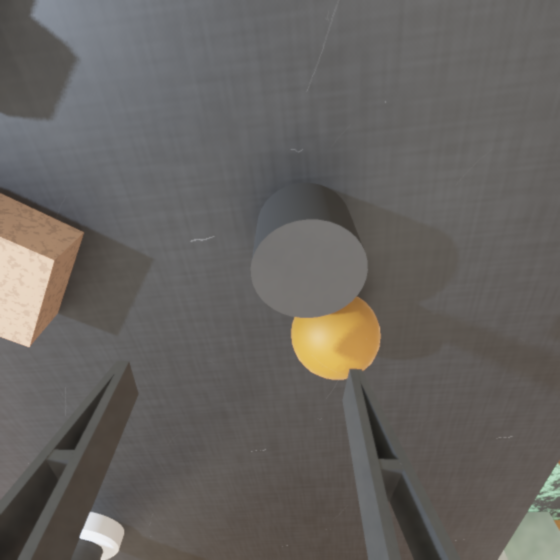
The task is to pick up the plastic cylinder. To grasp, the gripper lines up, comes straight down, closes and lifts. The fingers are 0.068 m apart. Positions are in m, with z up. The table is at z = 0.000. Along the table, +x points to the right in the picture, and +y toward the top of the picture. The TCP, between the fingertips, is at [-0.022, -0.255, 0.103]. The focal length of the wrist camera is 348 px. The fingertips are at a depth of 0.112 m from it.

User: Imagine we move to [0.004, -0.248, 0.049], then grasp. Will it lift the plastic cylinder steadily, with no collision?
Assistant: No

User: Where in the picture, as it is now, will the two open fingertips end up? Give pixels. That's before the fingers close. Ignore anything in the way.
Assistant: [231, 271] and [386, 277]

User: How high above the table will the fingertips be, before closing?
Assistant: 0.049 m

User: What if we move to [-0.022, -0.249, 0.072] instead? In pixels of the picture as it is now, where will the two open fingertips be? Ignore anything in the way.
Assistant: [157, 303] and [333, 309]

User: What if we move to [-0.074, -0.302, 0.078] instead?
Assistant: [63, 403] and [212, 408]

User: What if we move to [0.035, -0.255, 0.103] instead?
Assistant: [311, 379] and [522, 386]

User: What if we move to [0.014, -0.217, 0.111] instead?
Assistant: [235, 300] and [513, 310]

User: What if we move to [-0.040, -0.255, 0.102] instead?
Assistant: [80, 375] and [289, 381]

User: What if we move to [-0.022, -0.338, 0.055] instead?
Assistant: [198, 409] and [317, 413]

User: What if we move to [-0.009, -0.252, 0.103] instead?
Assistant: [173, 372] and [387, 379]

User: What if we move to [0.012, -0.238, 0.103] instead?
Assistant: [235, 341] and [465, 349]
